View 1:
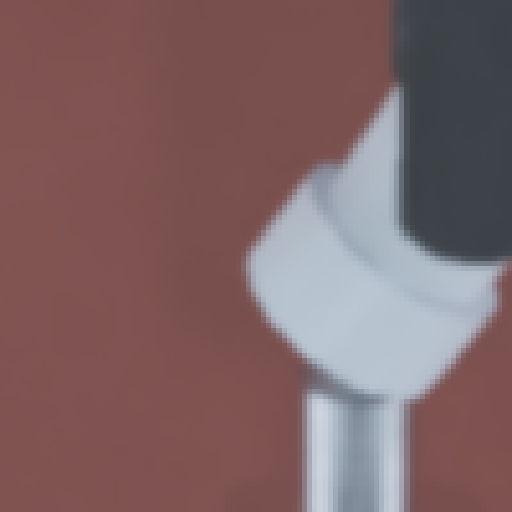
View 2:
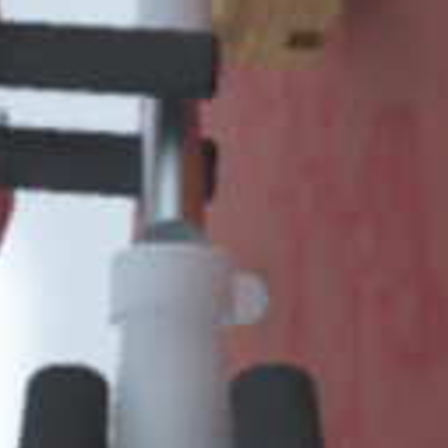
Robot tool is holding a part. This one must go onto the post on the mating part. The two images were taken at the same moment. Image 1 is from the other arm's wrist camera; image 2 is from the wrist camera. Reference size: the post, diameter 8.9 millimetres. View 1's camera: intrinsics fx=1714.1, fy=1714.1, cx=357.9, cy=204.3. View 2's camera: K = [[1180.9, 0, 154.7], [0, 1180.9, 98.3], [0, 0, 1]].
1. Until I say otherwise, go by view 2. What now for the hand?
Tilt the part's tail end 34.5° towards the camera, pivoting on its leading end. Move the part 0.0014 m away from the camera. Then push it straight on.
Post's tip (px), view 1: (358, 373)
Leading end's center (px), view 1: (339, 320)
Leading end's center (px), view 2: (171, 259)
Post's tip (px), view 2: (172, 244)
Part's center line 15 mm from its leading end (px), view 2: (170, 375)
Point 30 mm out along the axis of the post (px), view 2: (172, 415)
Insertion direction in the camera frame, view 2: [0.01, -0.54, 0.84]
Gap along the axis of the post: 0.0046 m
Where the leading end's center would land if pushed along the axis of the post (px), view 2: (171, 236)
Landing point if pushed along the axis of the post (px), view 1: (339, 373)
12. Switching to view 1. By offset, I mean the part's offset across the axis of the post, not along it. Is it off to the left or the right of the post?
left
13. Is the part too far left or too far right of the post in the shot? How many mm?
Left, 1.4 mm
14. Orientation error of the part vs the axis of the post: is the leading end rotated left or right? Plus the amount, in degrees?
Left, 34.5°
